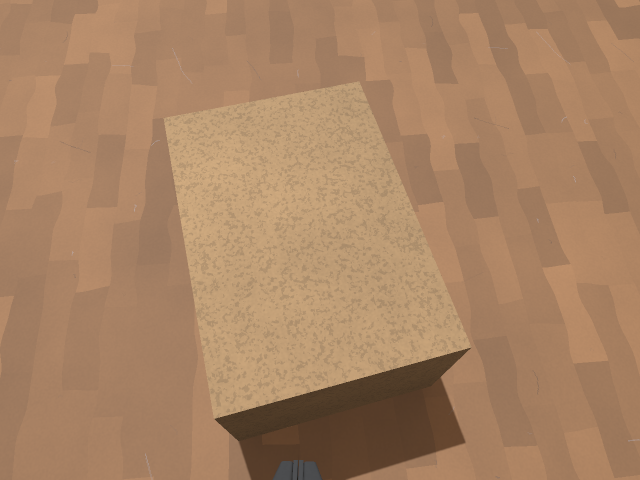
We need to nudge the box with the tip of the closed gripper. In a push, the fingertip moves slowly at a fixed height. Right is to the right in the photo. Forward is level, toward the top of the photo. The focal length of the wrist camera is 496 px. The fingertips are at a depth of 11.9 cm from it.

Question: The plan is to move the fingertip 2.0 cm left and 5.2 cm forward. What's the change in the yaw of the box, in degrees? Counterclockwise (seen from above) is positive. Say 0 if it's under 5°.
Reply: -27
